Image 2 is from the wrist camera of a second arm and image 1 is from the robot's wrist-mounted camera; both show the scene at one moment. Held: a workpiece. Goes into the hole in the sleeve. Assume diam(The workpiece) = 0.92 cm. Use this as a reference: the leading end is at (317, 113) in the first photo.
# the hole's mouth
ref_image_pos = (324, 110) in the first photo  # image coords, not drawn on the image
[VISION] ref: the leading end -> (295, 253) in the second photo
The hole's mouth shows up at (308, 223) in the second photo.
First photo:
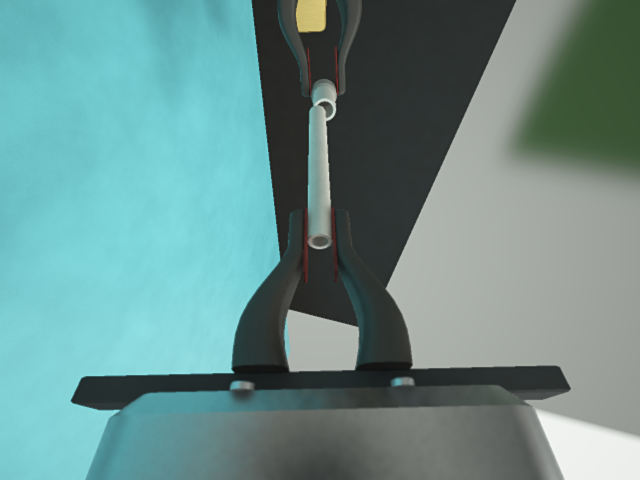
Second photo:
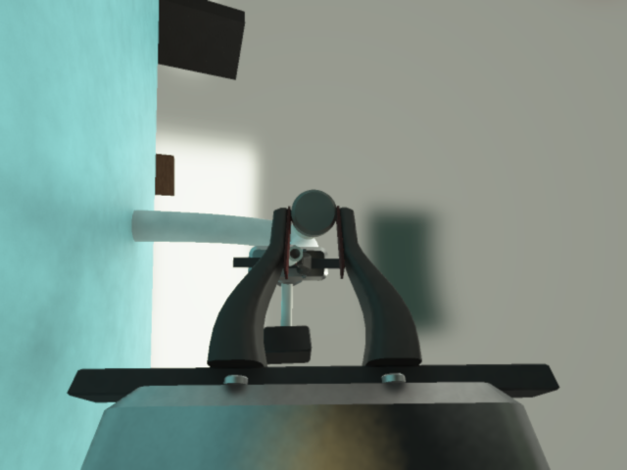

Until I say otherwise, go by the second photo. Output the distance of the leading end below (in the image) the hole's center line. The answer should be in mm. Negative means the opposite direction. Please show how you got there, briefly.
Leading end at (295, 253), hole at (308, 223)
Gap along the axis ≈ 29.1 mm
Pushed straight in, it lands at (297, 249)
Its miss has a component of 25.8 px down in the image
Scale that way ≈ 2.06 px/mm
Offset = 25.8 / 2.06 = 12.5 mm
Final answer: 12.5
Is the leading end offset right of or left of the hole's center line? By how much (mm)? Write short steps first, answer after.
Leading end at (295, 253), hole at (308, 223)
Gap along the axis ≈ 29.1 mm
Pushed straight in, it lands at (297, 249)
Its miss has a component of 10.2 px left
Scale that way ≈ 2.07 px/mm
Offset = 10.2 / 2.07 = 4.9 mm
Final answer: left, 4.9 mm
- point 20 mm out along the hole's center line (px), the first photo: (325, 125)
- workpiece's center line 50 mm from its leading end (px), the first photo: (318, 166)
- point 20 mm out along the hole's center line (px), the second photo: (304, 230)
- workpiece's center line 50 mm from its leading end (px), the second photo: (291, 258)
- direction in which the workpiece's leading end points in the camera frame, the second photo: [0.12, -0.12, -0.99]
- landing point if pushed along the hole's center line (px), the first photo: (317, 90)
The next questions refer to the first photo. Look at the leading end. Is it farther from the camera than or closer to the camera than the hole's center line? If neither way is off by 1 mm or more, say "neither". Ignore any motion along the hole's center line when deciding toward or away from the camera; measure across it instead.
closer
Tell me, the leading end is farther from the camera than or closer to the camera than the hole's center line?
closer
